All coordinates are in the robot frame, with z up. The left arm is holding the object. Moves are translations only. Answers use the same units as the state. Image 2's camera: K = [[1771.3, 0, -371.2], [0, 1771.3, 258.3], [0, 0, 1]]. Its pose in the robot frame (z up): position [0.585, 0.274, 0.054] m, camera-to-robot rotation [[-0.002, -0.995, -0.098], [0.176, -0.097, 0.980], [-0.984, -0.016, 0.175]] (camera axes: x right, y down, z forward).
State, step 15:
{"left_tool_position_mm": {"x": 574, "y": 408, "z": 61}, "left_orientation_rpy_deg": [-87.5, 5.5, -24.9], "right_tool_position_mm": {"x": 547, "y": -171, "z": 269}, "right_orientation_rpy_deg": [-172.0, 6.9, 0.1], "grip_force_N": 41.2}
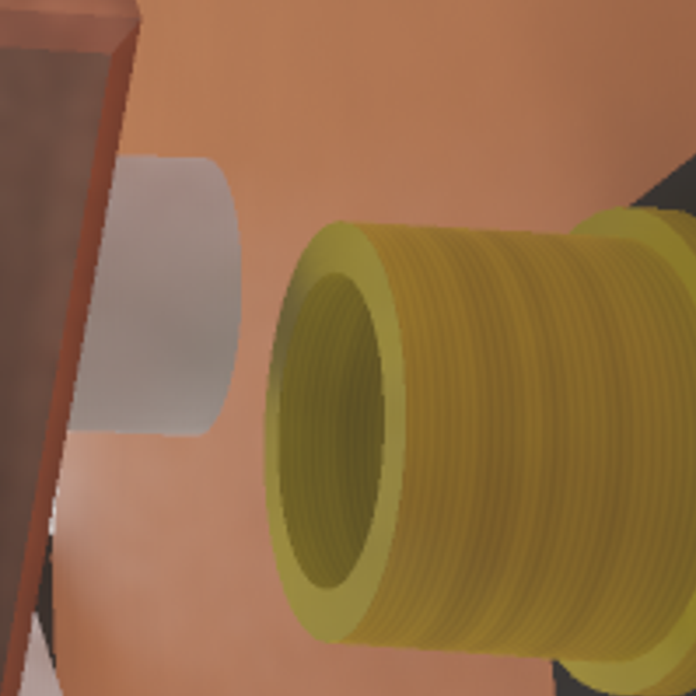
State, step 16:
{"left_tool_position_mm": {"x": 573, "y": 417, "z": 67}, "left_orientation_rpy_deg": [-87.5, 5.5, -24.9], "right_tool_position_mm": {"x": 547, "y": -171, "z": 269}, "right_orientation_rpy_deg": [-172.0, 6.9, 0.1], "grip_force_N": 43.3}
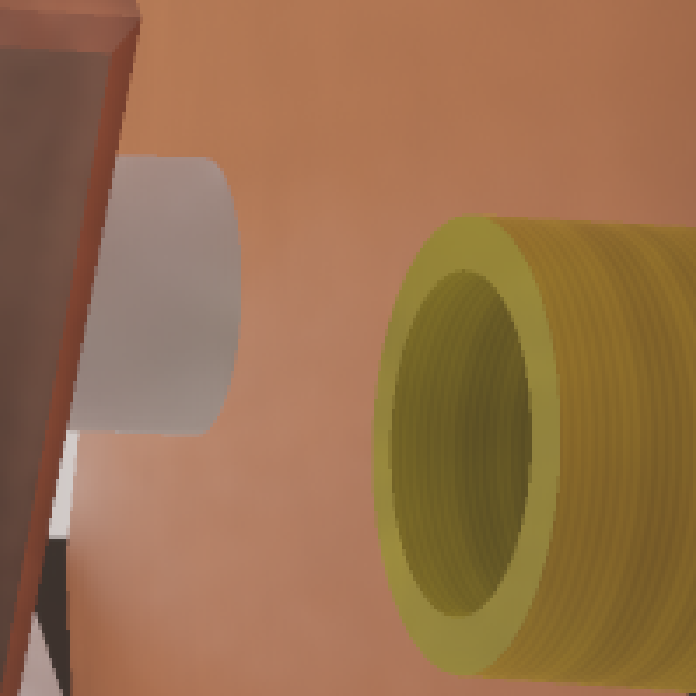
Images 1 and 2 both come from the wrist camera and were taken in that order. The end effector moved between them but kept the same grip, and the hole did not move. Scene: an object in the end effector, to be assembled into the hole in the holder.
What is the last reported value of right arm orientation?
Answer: [-172.0, 6.9, 0.1]
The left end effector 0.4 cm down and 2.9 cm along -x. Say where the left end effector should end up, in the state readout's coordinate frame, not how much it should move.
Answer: {"x": 544, "y": 417, "z": 63}
